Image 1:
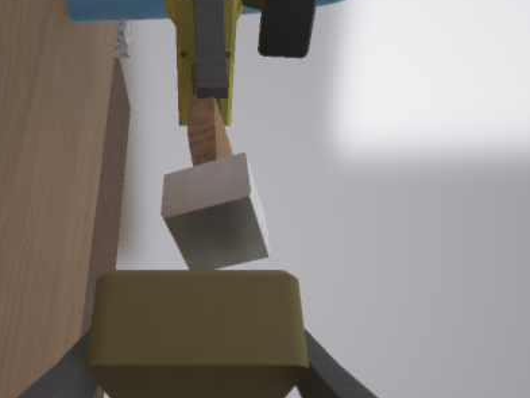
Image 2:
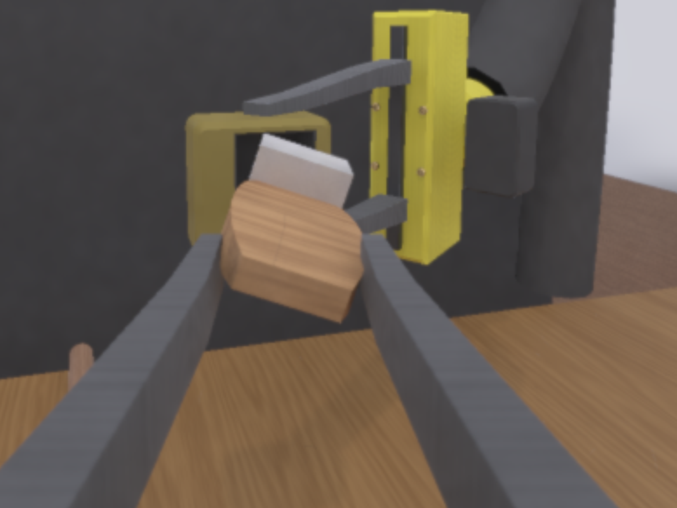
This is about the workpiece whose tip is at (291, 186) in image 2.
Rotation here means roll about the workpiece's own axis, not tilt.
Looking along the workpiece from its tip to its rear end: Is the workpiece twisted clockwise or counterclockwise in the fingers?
counterclockwise
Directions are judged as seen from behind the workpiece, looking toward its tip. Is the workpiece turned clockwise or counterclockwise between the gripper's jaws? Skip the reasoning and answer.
clockwise
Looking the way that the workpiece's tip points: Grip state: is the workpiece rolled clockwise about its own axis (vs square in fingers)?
yes
